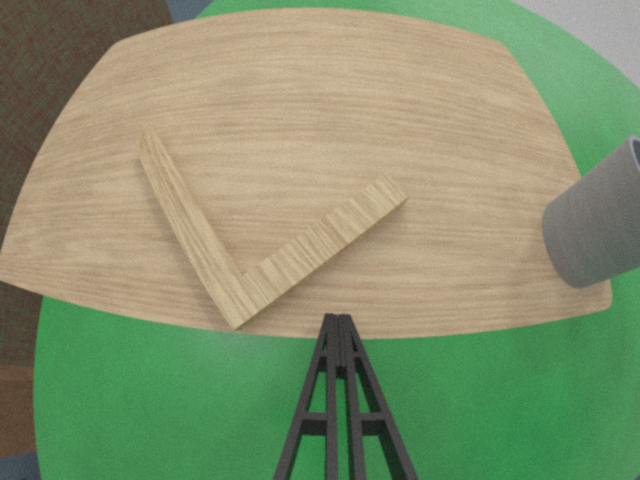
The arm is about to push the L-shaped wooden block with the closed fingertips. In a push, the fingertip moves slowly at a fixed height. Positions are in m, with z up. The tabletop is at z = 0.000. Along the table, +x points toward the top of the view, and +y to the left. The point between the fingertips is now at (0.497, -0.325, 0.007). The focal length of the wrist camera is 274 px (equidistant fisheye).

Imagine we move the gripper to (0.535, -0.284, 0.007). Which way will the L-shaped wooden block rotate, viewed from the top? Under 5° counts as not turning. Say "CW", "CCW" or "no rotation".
no rotation
